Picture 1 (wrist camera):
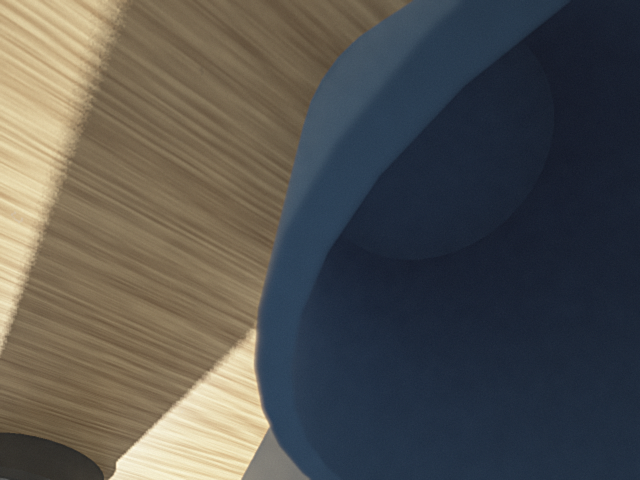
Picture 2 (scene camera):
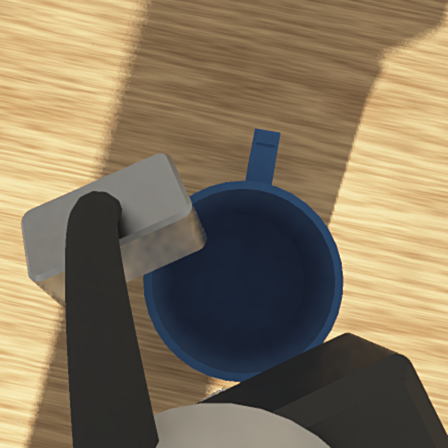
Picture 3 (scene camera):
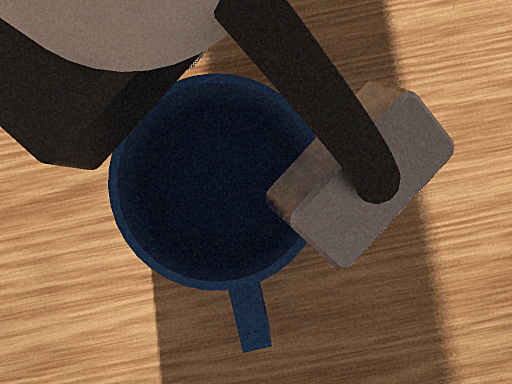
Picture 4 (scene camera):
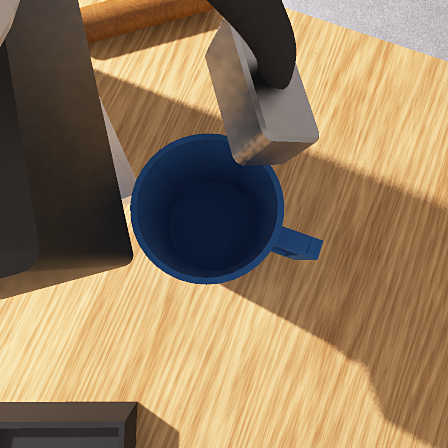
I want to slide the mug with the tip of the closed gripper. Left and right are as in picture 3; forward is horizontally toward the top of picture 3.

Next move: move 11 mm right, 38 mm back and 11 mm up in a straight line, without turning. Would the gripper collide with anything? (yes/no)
yes
